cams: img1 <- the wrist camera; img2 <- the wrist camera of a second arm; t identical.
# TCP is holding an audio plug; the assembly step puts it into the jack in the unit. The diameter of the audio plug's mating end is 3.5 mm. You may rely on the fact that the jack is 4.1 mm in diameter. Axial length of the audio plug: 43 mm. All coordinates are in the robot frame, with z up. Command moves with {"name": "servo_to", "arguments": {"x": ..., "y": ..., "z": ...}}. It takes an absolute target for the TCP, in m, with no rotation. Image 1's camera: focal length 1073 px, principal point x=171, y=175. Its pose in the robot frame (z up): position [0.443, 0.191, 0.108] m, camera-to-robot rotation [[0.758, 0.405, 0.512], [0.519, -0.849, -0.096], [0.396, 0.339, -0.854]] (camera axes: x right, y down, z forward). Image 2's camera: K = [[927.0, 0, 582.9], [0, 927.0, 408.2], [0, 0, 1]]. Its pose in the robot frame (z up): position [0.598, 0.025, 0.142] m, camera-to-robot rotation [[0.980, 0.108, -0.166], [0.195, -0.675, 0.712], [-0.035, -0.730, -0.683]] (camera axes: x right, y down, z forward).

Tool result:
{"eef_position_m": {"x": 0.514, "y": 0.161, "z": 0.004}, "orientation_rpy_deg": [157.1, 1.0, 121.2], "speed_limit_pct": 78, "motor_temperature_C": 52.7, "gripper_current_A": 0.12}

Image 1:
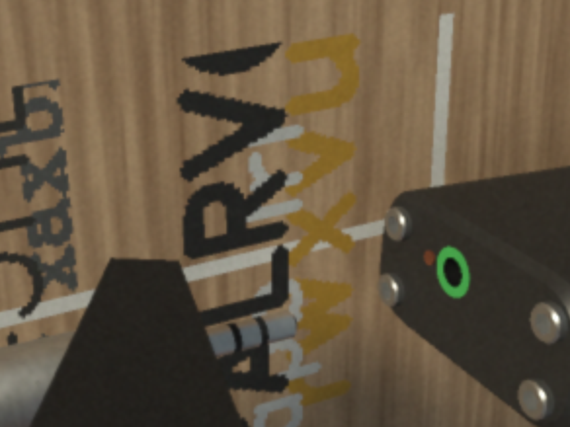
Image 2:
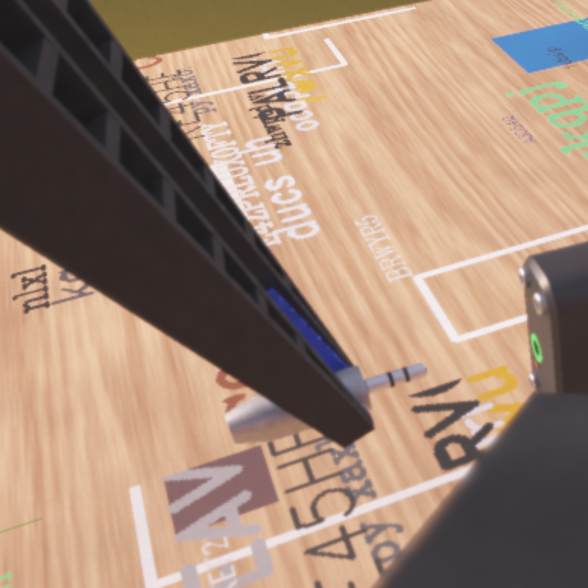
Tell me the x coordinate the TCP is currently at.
0.514 m
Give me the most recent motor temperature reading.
52.7 C
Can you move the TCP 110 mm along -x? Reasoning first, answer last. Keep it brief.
Now at {"x": 0.514, "y": 0.161, "z": 0.004}
Move by {"x": -0.110, "y": 0.000, "z": 0.000}
x: 0.514 - 0.110 = 0.404
y: 0.161 + 0.000 = 0.161
z: 0.004 + 0.000 = 0.004
=> {"name": "servo_to", "arguments": {"x": 0.404, "y": 0.161, "z": 0.004}}
